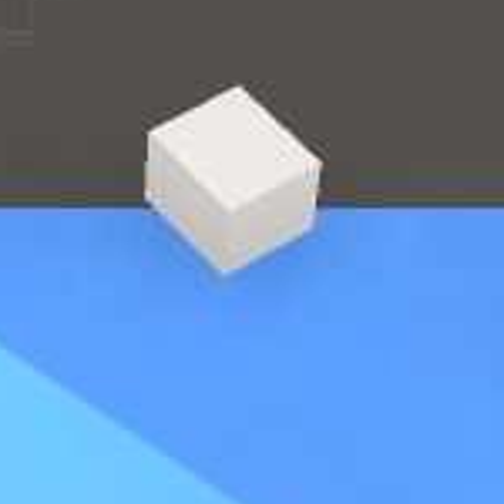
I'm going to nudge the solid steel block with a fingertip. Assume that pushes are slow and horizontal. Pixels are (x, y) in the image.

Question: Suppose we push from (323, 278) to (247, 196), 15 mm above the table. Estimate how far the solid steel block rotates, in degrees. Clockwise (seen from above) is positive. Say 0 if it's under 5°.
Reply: 0
